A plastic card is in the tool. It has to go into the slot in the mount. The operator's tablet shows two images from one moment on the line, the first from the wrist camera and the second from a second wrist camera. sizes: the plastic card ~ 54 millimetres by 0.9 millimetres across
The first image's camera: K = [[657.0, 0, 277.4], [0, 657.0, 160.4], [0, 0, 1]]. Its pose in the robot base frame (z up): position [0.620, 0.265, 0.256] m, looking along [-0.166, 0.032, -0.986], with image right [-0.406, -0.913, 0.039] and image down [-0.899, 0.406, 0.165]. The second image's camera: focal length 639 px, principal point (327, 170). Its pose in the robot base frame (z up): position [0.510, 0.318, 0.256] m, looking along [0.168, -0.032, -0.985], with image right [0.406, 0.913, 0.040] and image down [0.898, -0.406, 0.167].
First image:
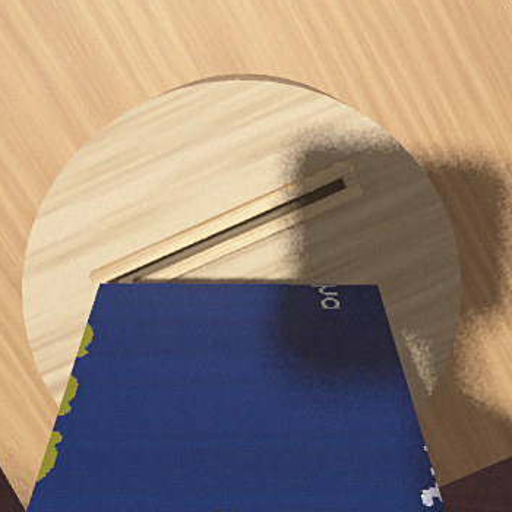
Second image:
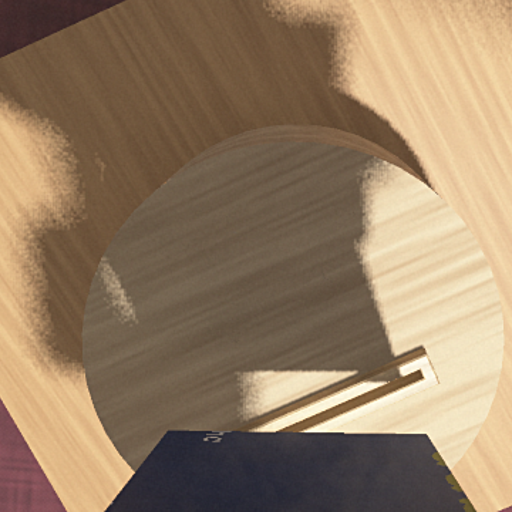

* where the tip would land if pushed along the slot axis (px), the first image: (241, 261)
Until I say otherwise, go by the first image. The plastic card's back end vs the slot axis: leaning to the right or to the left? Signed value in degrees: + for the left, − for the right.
-2
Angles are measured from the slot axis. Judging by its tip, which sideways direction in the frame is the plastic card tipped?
Left
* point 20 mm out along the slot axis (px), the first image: (221, 265)
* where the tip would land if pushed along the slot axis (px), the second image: (298, 398)
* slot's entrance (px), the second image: (312, 421)
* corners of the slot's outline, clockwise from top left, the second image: (202, 463), (420, 369), (424, 378), (206, 472)
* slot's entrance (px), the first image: (225, 235)
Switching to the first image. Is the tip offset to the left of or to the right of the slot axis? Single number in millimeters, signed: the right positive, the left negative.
3.9
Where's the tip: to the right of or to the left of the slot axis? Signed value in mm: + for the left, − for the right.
-3.9
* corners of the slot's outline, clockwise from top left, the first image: (106, 282), (341, 177), (346, 188), (111, 292)
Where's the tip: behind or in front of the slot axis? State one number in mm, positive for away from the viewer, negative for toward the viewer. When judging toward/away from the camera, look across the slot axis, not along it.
5.6
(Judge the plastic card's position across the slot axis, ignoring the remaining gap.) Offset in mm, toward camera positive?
-5.6 mm
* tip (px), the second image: (297, 434)
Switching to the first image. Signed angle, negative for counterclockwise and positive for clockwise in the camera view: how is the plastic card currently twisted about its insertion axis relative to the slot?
26°
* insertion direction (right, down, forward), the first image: [-0.04, -0.16, 0.99]
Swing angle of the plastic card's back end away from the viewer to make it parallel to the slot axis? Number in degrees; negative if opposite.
-17
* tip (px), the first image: (240, 285)
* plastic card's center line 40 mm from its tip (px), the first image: (239, 458)
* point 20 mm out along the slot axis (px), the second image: (314, 476)
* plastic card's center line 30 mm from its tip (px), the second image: (294, 486)
